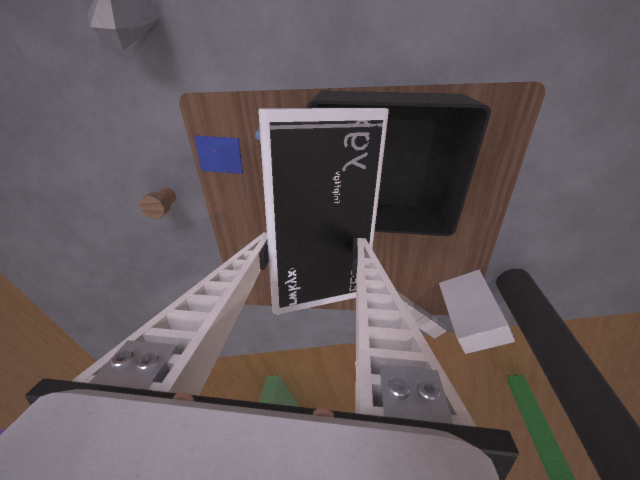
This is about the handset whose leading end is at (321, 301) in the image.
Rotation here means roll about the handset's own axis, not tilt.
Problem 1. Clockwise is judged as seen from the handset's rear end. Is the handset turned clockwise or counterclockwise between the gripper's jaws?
Counterclockwise

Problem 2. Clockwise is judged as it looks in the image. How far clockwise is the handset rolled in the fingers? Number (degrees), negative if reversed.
-26

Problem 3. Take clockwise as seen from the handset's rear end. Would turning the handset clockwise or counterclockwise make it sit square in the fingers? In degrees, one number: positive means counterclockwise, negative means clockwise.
-26
